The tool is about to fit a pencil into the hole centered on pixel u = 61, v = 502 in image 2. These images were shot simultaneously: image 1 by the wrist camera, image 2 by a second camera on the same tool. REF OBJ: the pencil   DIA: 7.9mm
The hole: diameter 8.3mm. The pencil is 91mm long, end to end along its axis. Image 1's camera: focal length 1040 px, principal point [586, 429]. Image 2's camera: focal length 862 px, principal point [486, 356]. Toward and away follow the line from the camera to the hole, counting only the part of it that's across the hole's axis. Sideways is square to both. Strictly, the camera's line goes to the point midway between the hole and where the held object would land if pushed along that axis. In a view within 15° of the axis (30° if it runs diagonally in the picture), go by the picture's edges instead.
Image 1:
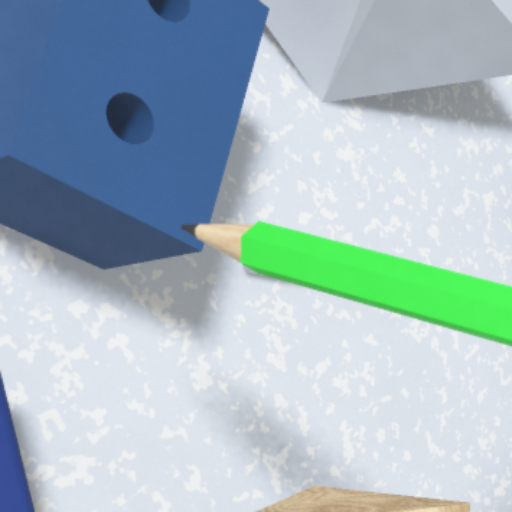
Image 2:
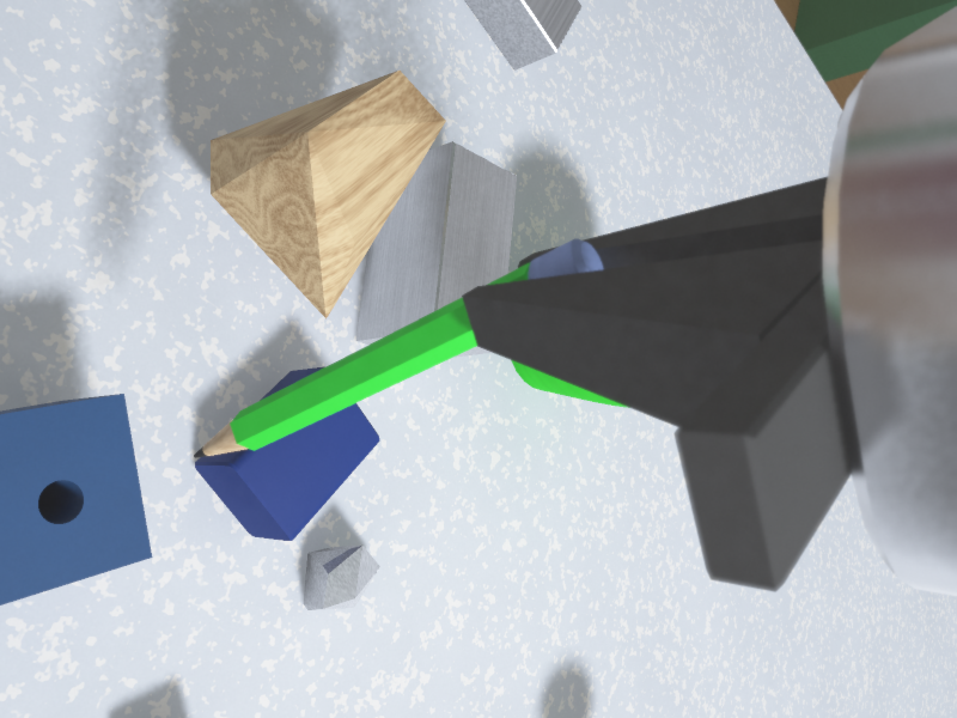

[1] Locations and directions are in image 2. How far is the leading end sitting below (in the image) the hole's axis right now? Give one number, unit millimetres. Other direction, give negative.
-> -10
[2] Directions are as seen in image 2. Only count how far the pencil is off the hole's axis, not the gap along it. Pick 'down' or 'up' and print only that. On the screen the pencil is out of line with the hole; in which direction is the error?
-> up
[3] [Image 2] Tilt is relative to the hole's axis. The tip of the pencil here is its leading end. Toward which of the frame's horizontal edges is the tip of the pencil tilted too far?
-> Toward the bottom edge
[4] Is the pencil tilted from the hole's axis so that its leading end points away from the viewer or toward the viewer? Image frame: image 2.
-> toward
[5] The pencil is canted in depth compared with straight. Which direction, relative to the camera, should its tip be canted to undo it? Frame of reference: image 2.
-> Away from the camera
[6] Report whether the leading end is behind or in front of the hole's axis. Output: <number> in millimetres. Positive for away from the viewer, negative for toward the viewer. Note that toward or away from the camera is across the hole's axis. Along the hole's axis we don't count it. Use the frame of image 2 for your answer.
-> +18
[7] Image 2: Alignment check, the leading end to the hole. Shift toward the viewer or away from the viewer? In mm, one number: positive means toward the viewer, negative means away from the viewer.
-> +18
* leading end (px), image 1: [183, 226]
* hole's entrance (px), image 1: [130, 118]
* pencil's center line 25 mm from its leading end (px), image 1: [306, 260]
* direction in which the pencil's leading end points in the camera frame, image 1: [-0.87, -0.27, 0.41]
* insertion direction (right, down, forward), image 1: [-0.81, 0.01, 0.59]
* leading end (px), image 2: [195, 456]
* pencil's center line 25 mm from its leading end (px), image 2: [281, 414]
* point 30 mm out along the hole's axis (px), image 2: [128, 508]
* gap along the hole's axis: 17 mm
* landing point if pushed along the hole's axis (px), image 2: [155, 455]
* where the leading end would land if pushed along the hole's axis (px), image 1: [123, 239]
